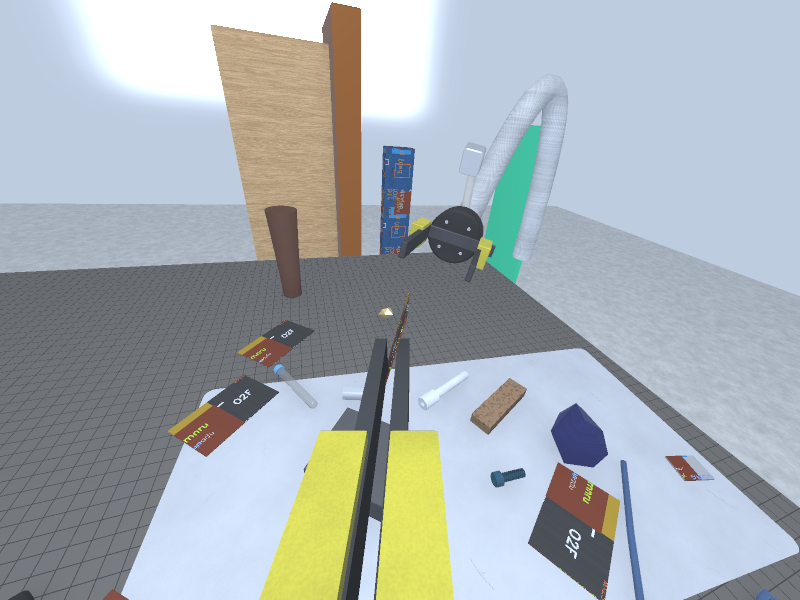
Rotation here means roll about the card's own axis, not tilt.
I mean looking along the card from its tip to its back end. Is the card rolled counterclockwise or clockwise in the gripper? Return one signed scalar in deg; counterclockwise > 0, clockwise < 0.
18
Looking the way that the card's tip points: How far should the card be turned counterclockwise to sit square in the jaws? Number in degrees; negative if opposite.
18
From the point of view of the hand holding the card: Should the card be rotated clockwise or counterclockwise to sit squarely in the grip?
counterclockwise
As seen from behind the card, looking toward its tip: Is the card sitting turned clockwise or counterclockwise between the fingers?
clockwise
